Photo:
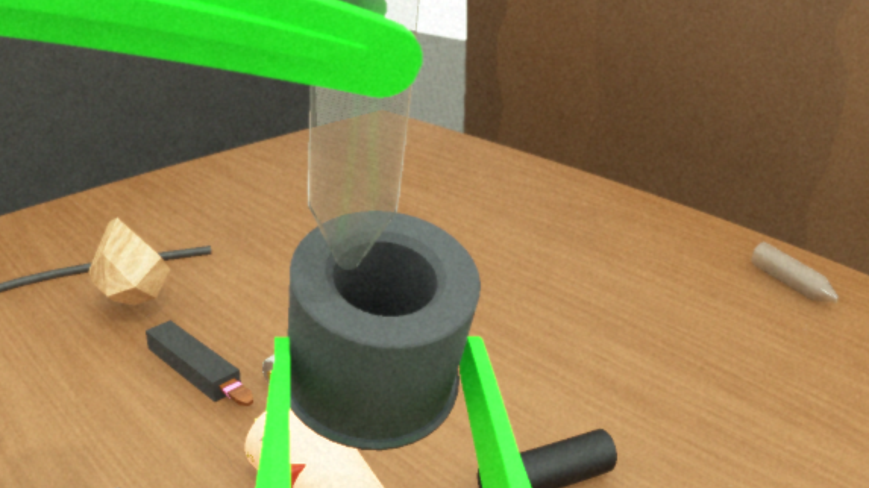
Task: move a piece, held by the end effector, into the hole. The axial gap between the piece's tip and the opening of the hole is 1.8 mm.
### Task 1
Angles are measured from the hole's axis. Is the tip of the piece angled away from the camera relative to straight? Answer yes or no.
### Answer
no
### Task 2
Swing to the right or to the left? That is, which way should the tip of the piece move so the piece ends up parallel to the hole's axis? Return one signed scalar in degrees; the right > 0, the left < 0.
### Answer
-1
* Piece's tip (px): [347, 262]
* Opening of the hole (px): [386, 271]
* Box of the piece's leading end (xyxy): [337, 255, 358, 269]
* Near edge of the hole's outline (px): [382, 310]
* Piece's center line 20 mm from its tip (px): [355, 167]
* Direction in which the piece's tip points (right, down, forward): [0.02, 0.76, 0.65]
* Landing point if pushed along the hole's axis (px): [347, 269]
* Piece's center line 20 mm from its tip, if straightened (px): [357, 170]
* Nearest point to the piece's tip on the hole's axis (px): [387, 264]
